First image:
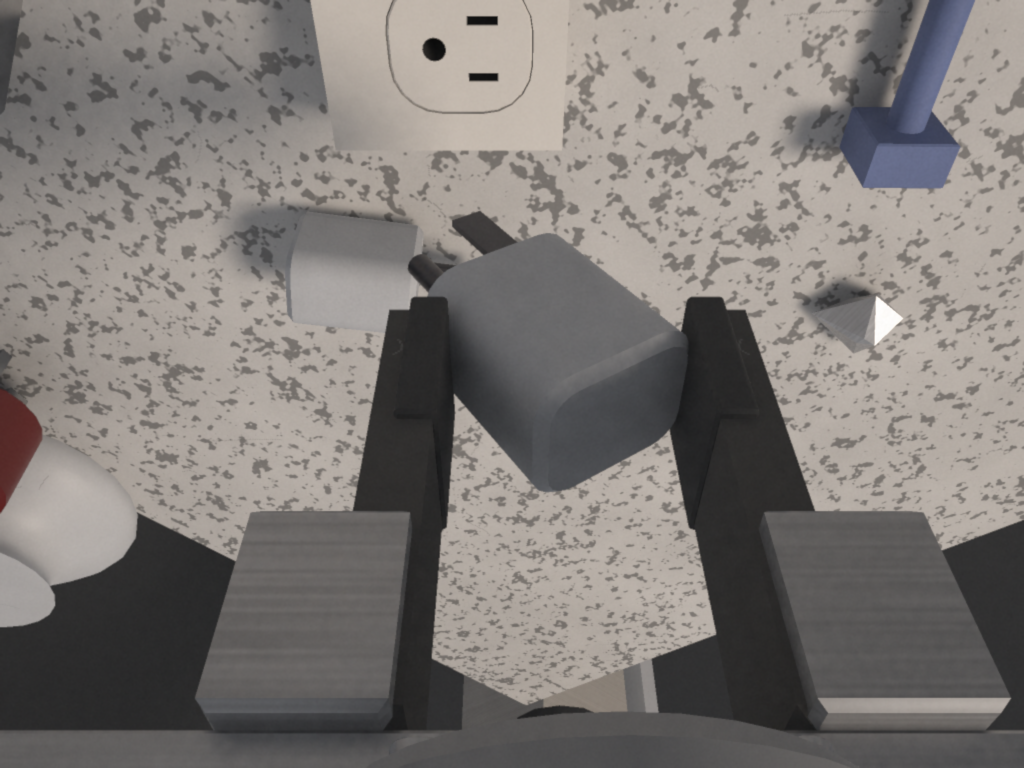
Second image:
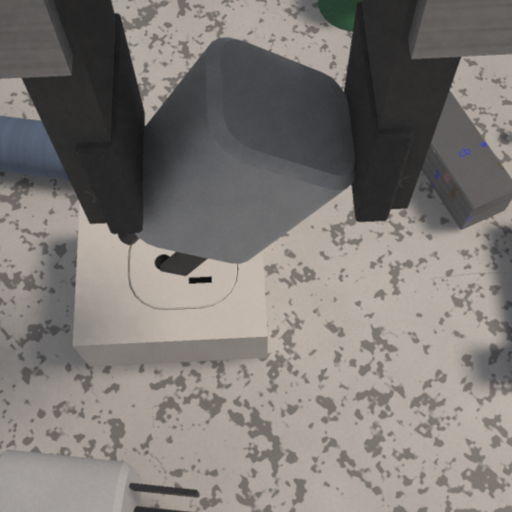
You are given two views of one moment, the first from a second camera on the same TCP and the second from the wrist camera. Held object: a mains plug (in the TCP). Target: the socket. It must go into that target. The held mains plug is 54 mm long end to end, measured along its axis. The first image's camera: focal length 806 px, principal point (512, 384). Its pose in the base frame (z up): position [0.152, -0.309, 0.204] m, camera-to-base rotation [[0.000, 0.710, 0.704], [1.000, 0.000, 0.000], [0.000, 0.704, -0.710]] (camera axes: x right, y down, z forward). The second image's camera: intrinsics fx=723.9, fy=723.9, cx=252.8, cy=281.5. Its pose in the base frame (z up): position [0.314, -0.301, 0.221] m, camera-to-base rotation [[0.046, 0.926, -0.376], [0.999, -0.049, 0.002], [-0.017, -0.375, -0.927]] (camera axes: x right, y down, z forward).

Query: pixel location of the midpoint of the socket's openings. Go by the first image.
(460, 49)
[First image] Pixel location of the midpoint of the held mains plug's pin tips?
(444, 254)
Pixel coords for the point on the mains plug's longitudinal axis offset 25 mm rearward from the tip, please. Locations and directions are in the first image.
(514, 321)
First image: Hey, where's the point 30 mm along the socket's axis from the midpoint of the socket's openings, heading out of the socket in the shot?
(453, 111)
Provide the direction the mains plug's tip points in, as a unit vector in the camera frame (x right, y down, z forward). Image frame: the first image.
[-0.55, -0.57, 0.61]
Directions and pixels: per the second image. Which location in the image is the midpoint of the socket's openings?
(182, 261)
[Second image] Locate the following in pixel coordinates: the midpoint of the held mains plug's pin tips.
(151, 241)
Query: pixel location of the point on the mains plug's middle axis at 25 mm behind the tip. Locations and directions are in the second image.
(205, 189)
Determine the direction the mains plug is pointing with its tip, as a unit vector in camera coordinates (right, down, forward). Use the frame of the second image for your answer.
[-0.53, 0.36, 0.76]
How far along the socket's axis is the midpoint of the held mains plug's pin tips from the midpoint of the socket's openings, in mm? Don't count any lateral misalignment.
53 mm
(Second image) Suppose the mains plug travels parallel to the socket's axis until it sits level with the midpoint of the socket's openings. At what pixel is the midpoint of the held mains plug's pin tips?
(178, 319)
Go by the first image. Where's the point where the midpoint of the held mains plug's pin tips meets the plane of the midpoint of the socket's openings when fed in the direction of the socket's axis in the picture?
(457, 125)
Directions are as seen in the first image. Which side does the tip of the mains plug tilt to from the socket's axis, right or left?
left
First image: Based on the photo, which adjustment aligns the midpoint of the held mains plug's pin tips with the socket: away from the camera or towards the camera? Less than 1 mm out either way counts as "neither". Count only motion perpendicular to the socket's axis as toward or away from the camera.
towards
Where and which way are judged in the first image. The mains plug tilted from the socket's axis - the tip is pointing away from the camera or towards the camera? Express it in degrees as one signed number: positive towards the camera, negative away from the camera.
-7
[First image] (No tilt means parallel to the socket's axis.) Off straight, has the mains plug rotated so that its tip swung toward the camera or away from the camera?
Away from the camera
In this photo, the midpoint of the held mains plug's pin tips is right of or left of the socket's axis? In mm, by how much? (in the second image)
6 mm left
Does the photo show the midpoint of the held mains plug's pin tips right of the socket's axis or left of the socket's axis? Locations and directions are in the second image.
left
